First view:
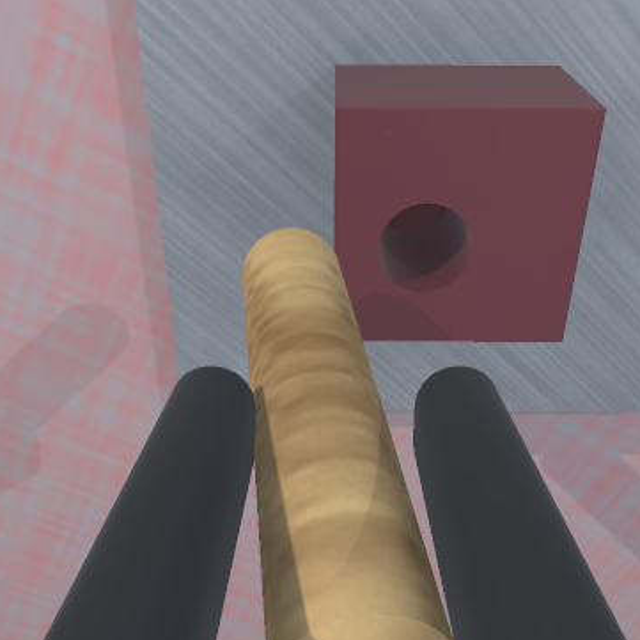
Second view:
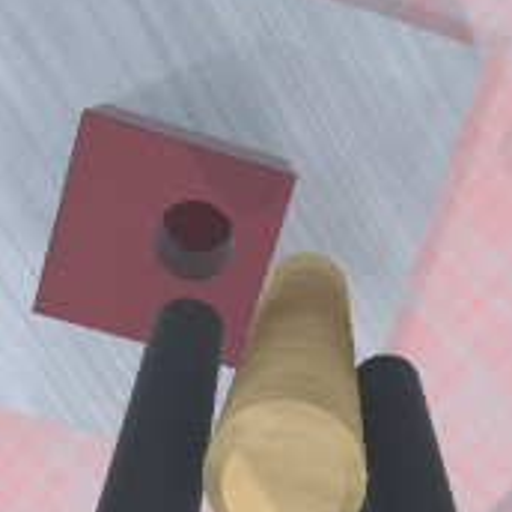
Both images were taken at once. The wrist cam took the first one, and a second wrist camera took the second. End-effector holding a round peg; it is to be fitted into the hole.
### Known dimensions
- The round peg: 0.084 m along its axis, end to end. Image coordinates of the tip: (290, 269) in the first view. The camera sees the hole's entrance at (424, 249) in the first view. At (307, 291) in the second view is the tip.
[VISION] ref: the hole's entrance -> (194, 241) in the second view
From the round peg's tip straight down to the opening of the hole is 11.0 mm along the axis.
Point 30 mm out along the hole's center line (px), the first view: (443, 330)
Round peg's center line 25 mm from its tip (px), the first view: (304, 344)
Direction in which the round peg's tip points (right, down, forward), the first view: [-0.12, -0.58, 0.81]
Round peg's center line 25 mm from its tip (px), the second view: (303, 325)
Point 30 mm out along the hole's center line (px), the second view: (186, 276)
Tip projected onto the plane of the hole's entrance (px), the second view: (302, 277)
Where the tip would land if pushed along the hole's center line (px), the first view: (293, 243)
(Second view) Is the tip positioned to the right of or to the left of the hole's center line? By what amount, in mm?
21.1 mm right
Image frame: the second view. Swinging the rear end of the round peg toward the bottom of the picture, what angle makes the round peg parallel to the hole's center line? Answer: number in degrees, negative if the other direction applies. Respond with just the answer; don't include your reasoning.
2
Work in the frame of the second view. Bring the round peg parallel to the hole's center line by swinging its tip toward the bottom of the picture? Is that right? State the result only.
No
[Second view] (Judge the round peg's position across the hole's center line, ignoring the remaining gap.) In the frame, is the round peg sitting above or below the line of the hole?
Below
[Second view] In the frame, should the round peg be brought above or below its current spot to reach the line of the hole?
Above
